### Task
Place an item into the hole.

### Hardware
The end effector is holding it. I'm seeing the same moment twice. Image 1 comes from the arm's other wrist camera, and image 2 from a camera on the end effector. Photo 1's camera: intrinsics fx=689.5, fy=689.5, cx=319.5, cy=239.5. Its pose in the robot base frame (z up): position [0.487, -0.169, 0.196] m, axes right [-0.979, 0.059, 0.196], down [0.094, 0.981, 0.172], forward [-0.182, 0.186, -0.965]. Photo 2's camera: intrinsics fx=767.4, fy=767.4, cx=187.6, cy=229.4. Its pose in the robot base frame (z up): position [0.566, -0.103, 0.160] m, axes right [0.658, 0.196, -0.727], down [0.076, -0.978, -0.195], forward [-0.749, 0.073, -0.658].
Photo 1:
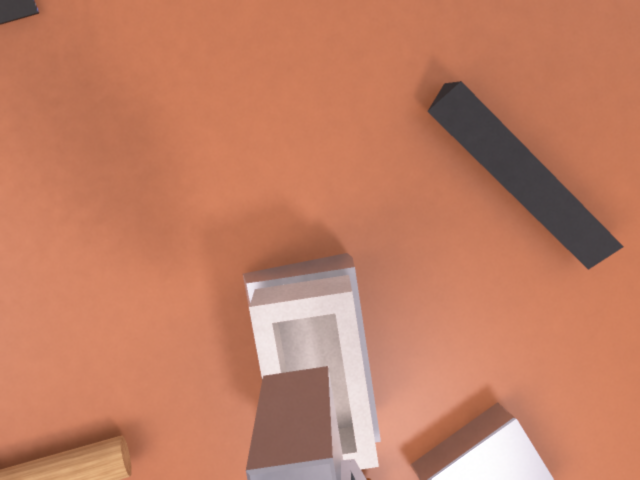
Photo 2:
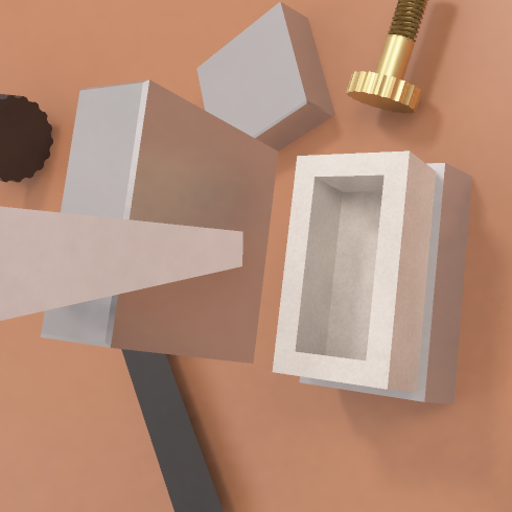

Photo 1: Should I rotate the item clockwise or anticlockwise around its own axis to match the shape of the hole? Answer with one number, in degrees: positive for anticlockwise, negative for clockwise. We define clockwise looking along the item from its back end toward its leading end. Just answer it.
0
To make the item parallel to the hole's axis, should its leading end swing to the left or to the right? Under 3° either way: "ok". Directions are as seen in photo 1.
ok
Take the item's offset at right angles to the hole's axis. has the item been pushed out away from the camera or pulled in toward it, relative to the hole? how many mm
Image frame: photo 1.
pulled in toward the camera, 5.1 mm
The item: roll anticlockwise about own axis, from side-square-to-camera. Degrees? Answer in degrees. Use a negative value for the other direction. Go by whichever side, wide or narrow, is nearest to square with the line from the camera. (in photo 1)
10
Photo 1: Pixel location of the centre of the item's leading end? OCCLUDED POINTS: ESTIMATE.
(309, 451)
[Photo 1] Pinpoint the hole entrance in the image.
(315, 389)
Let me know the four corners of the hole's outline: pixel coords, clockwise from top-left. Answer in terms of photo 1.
(271, 322), (335, 313), (357, 452), (296, 461)
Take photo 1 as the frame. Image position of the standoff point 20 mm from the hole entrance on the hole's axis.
(315, 421)
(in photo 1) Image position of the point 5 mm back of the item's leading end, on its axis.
(309, 463)
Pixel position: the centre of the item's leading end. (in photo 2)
(235, 254)
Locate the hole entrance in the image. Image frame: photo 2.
(339, 264)
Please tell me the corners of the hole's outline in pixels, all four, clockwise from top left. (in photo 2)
(314, 176), (384, 175), (366, 360), (295, 351)
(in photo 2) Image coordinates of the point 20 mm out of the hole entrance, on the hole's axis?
(298, 249)
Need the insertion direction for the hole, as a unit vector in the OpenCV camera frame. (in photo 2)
[0.59, 0.19, 0.79]
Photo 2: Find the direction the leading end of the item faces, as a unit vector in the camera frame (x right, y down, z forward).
[0.59, 0.19, 0.79]
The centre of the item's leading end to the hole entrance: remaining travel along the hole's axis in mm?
44.2 mm
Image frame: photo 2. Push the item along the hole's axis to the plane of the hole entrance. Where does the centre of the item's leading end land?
(338, 287)
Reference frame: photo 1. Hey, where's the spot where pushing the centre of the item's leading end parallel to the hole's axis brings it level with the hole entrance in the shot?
(310, 372)
